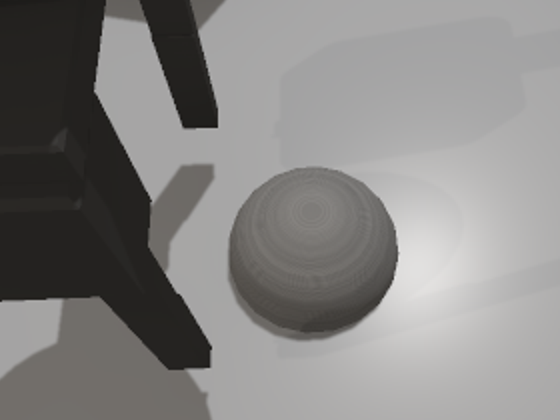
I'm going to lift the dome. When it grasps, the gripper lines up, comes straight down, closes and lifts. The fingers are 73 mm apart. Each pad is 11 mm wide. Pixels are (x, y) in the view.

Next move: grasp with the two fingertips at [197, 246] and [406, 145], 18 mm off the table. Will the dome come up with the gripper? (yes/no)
no
